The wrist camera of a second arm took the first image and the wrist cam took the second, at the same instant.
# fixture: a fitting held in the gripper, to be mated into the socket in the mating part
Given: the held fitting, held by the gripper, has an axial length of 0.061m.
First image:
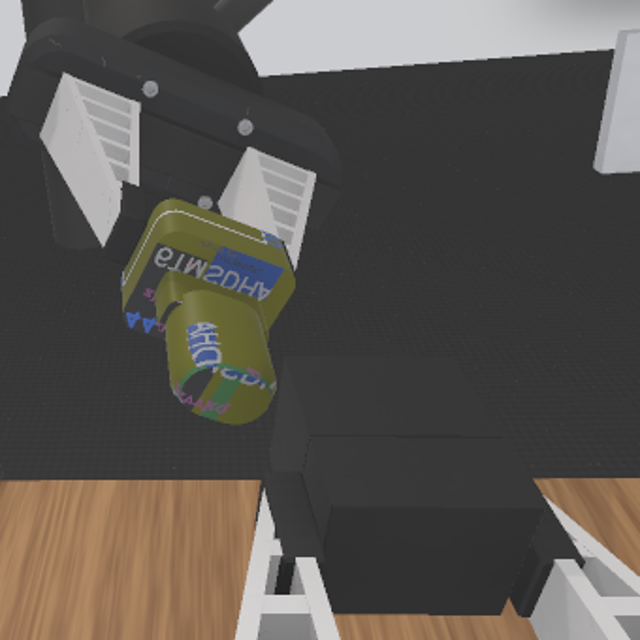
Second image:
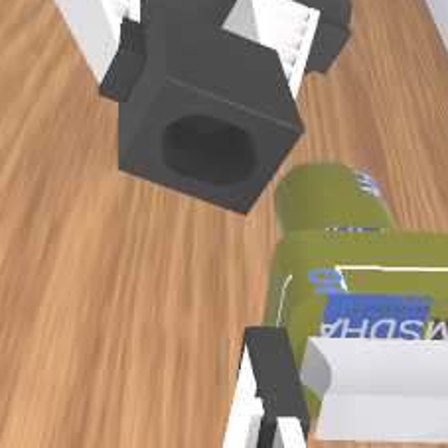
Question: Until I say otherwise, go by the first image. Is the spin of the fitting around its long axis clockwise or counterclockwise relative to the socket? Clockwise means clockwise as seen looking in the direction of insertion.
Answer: counterclockwise
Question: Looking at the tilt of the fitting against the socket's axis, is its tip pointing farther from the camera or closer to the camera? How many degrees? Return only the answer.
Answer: farther, 1.9°
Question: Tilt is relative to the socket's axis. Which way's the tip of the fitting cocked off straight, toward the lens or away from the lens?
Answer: Away
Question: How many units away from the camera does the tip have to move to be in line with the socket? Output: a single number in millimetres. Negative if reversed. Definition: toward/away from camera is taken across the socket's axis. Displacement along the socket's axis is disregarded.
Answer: 10.6
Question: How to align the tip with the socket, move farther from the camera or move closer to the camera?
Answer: farther
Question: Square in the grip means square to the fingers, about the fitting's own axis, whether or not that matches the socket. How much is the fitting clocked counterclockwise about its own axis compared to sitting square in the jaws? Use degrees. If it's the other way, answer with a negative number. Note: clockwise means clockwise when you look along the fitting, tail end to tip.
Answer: 0.0
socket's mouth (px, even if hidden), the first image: (356, 407)
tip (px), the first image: (225, 396)
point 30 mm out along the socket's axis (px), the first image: (321, 322)
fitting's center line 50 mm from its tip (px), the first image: (201, 263)
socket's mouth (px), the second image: (209, 151)
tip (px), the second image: (320, 186)
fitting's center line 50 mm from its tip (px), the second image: (390, 363)
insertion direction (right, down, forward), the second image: [0.04, -0.53, 0.85]
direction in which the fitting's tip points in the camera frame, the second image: [0.02, -0.51, 0.86]
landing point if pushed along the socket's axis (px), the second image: (319, 184)
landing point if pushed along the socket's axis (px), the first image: (226, 398)
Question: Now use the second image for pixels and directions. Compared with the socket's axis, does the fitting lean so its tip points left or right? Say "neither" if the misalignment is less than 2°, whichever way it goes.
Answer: neither
